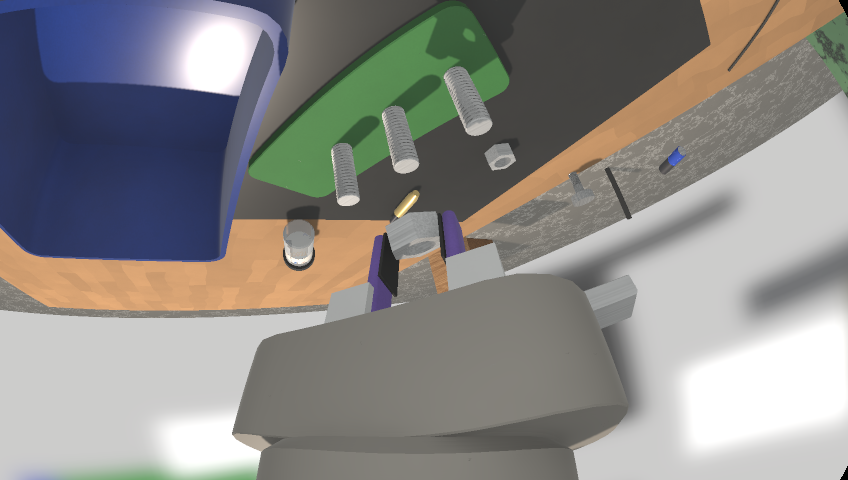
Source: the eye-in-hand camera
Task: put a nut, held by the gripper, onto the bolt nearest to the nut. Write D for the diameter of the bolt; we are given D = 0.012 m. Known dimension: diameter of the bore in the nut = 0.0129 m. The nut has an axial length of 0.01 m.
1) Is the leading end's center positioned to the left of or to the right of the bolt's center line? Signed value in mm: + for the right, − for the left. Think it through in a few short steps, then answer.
Leading end at (411, 224), bolt at (406, 166)
Gap along the axis ≈ 30.5 mm
Pushed straight on, it lands at (395, 158)
Its miss has a component of 9.0 px to the left
Scale that way ≈ 2.31 px/mm
Offset = 9.0 / 2.31 = 3.9 mm
Final answer: -3.9

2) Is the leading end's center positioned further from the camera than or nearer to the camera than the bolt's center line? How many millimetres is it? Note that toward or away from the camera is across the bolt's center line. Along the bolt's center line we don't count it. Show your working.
Leading end at (411, 224), bolt at (406, 166)
Gap along the axis ≈ 30.5 mm
Pushed straight on, it lands at (395, 158)
Its miss has a component of 10.3 px nearer to the camera
Scale that way ≈ 1.24 px/mm
Offset = 10.3 / 1.24 = 8.3 mm
Final answer: 8.3 mm nearer

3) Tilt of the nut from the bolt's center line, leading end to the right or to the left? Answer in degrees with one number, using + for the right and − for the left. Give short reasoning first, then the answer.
Leading end at (411, 224)
10 mm back along its center line: (419, 247)
If it were straight, that would be at (417, 248)
The difference has a component of 1.7 px to the right
At about 2.71 px/mm, that's 1.7 / 2.71 = 0.6 mm
Its back end leans asin(0.6 / 10) = 3° that way, so its leading end points to the left
Final answer: -3

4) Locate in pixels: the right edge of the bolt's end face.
(419, 163)

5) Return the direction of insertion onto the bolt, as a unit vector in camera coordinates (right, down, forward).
[-0.23, -0.92, 0.31]

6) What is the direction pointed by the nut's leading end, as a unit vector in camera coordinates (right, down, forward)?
[-0.29, -0.90, 0.32]

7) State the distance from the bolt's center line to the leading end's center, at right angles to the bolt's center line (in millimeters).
9.1
